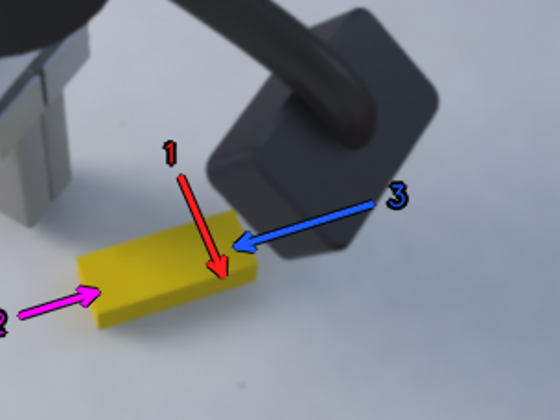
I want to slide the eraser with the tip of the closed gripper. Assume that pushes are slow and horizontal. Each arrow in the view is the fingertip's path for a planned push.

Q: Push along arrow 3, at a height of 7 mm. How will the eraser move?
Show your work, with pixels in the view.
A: The push goes from (371, 204) to (236, 246).
In the view, it goes mostly left.
The center of mass is at (166, 269).
The push's line passes through the center of mass.
Pushing left, through the center of mass, slides it with almost no turn.
Answer: It slides along with almost no turn.
